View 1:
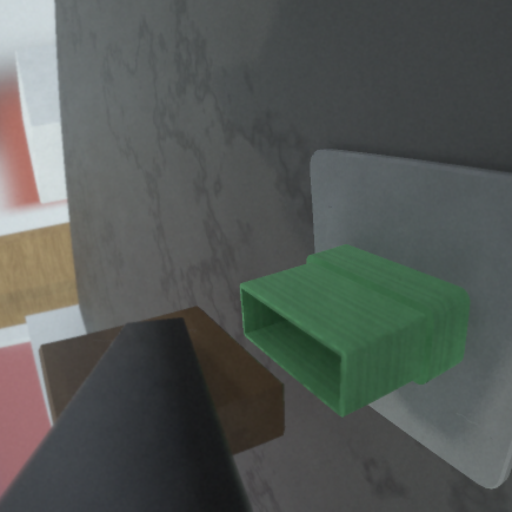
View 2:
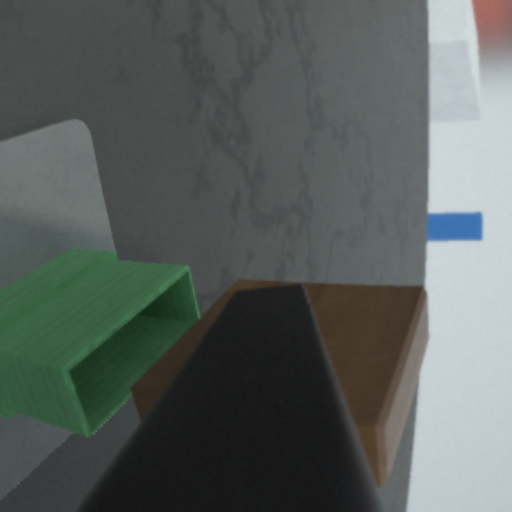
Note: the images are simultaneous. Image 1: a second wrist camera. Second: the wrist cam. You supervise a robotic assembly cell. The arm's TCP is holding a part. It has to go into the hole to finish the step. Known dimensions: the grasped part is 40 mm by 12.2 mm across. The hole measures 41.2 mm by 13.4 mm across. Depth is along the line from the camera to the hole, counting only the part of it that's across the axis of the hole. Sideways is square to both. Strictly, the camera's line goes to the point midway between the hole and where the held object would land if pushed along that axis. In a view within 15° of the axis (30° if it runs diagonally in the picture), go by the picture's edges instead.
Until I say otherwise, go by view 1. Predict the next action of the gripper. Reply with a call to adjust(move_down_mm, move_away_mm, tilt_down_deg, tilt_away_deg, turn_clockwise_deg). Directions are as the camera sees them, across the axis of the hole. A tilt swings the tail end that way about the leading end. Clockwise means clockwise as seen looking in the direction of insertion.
adjust(-0.5, 0.3, 0, 0, 0)
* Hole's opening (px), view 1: (285, 343)
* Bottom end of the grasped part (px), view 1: (238, 362)
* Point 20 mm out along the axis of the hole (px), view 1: (203, 371)
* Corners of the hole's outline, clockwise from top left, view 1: (241, 288), (341, 356), (339, 412), (245, 333)
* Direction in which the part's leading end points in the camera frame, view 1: [0.93, -0.18, 0.31]
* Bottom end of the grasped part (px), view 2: (193, 353)
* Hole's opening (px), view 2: (143, 344)
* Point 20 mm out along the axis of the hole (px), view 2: (233, 357)
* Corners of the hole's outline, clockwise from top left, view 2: (68, 371), (188, 271), (199, 323), (91, 431)
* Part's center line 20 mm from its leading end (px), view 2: (293, 365)
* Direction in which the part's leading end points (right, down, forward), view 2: [-0.93, 0.05, 0.36]
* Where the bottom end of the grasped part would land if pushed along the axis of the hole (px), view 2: (141, 344)
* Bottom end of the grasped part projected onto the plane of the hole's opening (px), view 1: (286, 345)

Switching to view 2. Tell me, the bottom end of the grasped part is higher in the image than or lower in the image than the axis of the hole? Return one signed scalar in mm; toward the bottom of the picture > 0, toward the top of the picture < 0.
0
